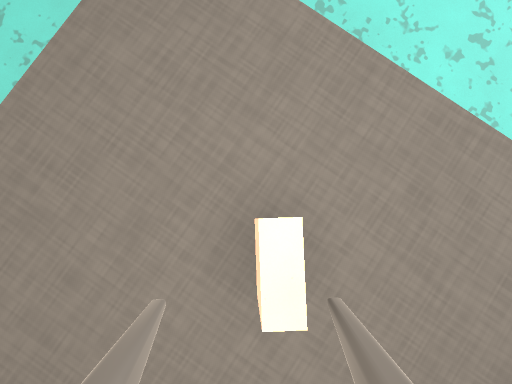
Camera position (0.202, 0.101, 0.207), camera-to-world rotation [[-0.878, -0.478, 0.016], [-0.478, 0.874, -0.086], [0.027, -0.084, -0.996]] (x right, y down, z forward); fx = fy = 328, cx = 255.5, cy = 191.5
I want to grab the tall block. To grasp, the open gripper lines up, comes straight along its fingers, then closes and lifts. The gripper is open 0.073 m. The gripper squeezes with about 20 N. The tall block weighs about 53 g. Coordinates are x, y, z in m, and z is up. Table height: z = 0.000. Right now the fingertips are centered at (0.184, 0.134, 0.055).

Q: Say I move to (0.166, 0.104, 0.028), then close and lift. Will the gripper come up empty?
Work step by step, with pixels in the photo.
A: Open fingertips: (235, 256) and (369, 255)
Their height above the table: 0.028 m
Way in: clear.
The fingers overlap it by 0.045 m from their tips.
Width at the pads: 0.019 m
Once gripped, the pads press on it head-on.
Weight: about 53 g
Center of mass: (275, 262)
The pads can hold that.
Answer: No
